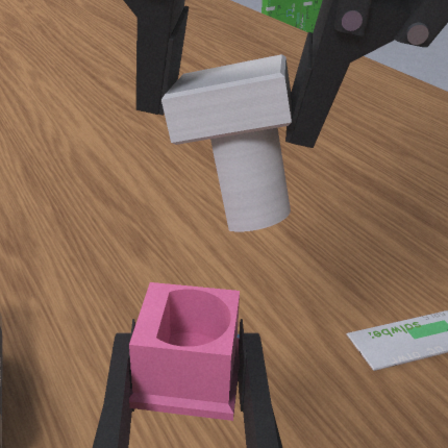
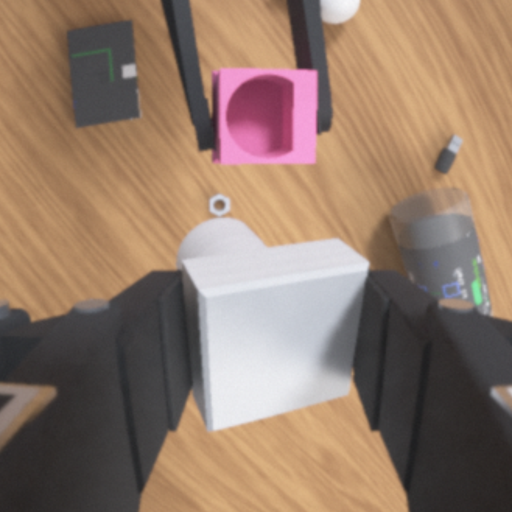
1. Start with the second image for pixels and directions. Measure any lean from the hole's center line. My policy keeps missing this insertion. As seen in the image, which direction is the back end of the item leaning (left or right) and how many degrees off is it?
Right, 13 degrees

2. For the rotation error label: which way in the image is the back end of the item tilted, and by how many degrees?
Right, 13°

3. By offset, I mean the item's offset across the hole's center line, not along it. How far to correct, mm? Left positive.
-15 mm

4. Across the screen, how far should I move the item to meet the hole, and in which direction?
15 mm to the right

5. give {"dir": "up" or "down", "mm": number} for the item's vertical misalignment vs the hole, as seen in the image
{"dir": "down", "mm": 36}

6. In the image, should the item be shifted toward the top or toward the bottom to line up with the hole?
Toward the top

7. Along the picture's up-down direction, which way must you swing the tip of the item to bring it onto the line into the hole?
Downward
